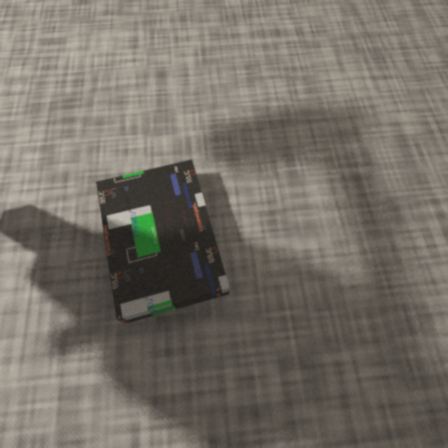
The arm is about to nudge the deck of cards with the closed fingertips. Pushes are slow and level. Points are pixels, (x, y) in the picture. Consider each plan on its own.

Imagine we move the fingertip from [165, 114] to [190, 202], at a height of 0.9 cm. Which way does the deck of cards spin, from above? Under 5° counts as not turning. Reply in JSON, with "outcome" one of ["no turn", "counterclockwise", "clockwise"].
{"outcome": "clockwise"}

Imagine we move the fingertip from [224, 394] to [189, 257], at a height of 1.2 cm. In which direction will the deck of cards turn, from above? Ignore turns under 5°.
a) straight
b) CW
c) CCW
c

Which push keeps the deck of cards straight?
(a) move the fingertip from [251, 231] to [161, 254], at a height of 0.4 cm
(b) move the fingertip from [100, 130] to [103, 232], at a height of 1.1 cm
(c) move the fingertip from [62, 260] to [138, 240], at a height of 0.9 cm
(c)

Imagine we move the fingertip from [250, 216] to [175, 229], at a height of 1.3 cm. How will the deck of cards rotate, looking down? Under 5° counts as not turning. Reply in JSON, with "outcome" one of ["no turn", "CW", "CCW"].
{"outcome": "no turn"}

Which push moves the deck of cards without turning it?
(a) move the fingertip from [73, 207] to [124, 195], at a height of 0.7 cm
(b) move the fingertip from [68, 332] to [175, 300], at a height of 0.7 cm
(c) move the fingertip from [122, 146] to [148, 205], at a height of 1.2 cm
(c)

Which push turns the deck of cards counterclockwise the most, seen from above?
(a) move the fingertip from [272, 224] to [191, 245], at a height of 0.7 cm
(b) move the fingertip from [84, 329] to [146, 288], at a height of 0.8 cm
(b)

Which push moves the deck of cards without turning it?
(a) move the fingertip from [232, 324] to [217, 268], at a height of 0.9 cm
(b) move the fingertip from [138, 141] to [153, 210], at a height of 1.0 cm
(b)

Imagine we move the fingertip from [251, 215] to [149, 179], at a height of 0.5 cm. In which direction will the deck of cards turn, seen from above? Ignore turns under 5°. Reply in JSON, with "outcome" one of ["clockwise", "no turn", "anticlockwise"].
{"outcome": "anticlockwise"}
